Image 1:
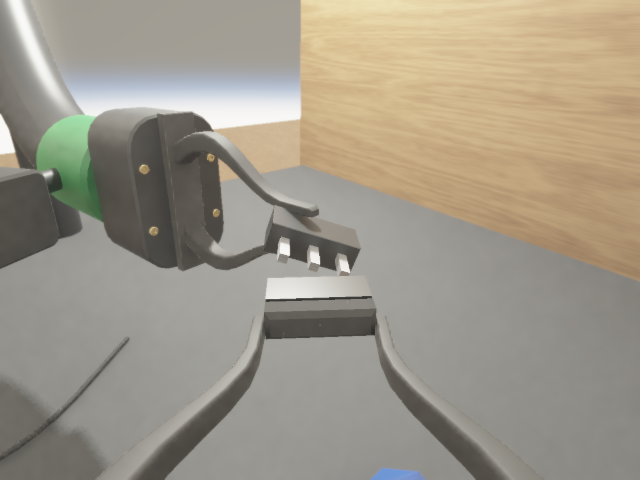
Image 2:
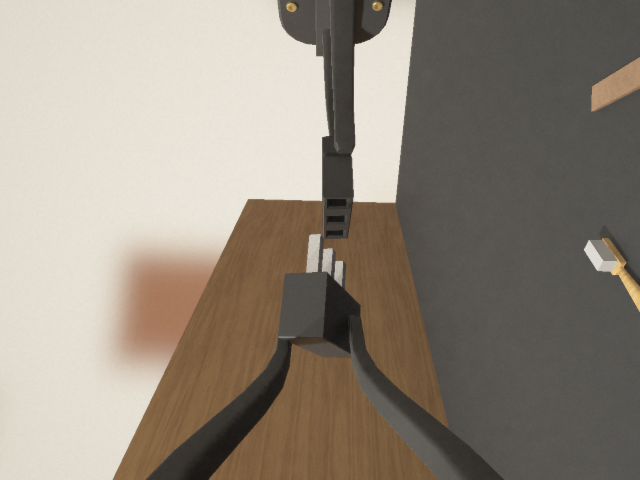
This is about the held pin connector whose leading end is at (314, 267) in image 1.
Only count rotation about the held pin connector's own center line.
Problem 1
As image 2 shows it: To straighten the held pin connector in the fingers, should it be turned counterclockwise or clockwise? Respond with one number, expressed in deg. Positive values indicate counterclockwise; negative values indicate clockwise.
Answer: -19.4
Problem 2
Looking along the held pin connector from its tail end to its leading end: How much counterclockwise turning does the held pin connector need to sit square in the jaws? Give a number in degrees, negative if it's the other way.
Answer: -19.4
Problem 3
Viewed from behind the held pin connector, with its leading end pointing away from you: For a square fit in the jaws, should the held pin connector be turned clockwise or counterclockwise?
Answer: clockwise
